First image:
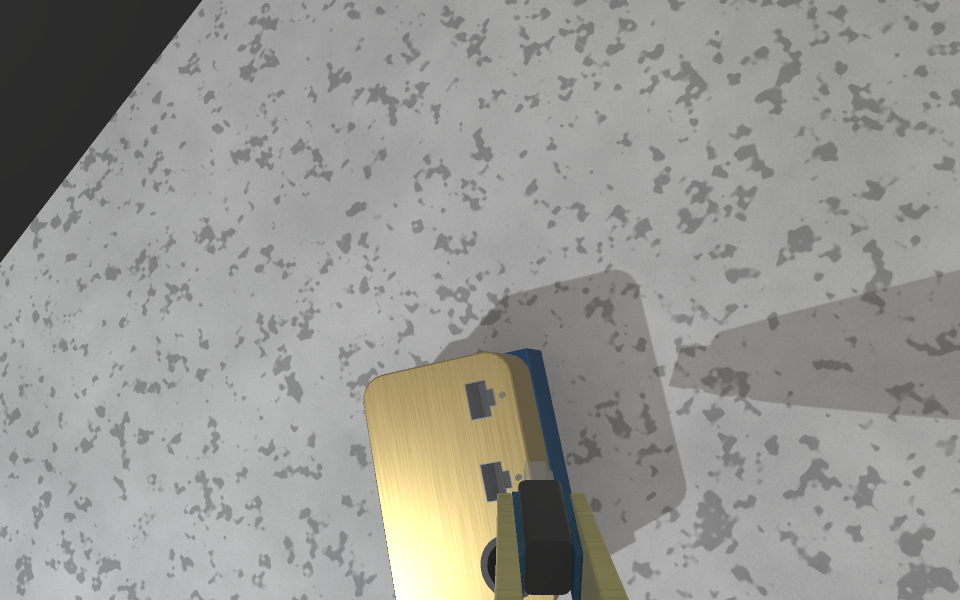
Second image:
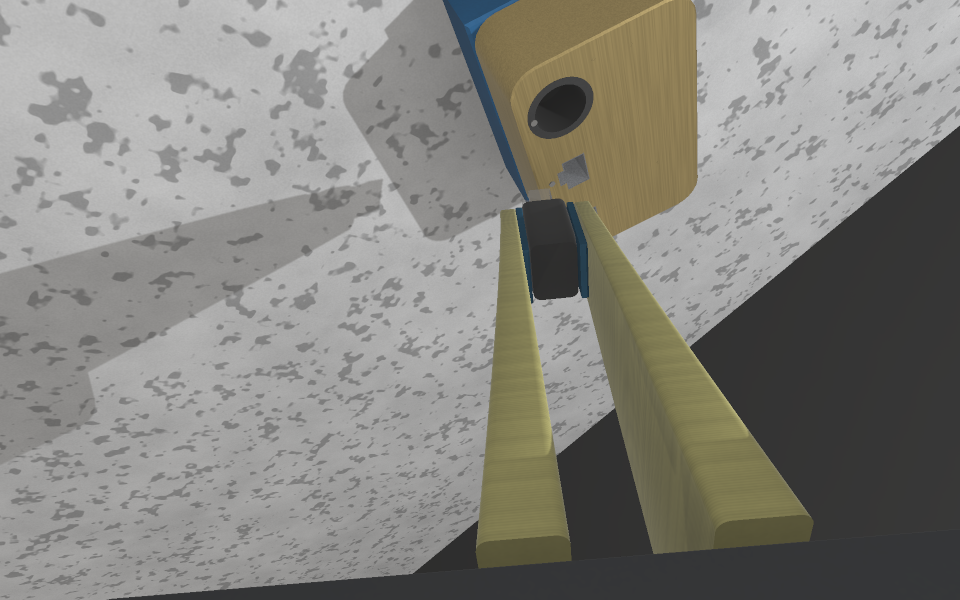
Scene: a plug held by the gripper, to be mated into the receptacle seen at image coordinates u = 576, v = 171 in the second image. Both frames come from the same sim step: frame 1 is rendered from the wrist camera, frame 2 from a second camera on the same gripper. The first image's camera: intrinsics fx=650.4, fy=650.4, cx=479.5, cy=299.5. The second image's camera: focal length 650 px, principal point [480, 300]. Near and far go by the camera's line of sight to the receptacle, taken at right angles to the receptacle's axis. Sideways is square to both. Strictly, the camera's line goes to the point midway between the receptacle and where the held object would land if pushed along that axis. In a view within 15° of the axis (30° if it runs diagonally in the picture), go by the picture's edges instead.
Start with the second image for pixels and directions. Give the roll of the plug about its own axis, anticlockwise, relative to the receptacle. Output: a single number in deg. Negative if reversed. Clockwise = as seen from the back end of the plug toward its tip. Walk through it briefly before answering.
Across its tip, its midline runs from [525, 207] to [553, 204]
Matched to the receptacle, that would run from [526, 211] to [553, 201]
So it's rolled about 15° clockwise
=> -15
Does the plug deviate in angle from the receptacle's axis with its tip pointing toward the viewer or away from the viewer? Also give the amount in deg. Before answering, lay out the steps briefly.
If it were straight, the plug would be seen about 51° from end-on
It's seen about 24° from end-on
Its back end leans 51 - 24 = 27° toward the viewer, so its tip points away from the viewer
=> 27° away
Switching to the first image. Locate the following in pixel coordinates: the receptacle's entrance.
[494, 481]
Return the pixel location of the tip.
[534, 476]
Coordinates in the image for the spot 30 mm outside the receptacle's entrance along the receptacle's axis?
[465, 497]
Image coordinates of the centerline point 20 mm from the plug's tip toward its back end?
[540, 515]
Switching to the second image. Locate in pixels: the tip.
[539, 206]
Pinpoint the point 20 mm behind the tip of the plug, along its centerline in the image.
[546, 233]
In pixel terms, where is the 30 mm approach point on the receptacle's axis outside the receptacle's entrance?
[619, 237]
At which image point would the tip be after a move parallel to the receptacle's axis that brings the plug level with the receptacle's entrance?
[532, 193]
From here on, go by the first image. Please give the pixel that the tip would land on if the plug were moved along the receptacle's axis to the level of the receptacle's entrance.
[538, 474]
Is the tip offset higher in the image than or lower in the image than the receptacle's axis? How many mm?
3.1 mm higher
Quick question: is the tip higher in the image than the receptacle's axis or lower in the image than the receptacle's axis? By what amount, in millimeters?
3.1 mm higher
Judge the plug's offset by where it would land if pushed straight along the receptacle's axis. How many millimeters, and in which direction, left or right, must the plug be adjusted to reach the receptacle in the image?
15.2 mm, left
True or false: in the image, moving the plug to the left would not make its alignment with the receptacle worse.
True
